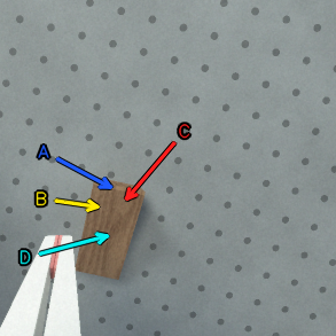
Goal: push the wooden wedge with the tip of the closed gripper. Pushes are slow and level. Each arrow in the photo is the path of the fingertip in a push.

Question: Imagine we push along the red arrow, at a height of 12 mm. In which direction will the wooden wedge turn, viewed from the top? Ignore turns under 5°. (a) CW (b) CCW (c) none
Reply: c
